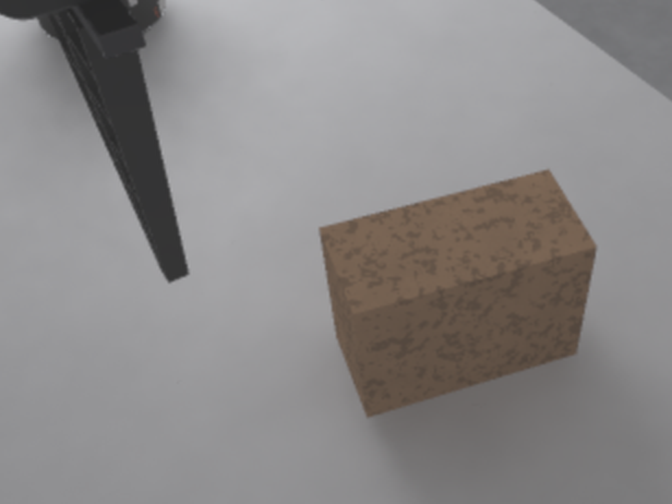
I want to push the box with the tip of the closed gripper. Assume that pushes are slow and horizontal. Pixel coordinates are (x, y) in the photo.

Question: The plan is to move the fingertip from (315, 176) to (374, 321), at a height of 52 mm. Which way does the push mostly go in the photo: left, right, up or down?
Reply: down

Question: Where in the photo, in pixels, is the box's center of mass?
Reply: (456, 295)

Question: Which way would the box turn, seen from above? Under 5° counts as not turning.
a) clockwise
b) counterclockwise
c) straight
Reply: b
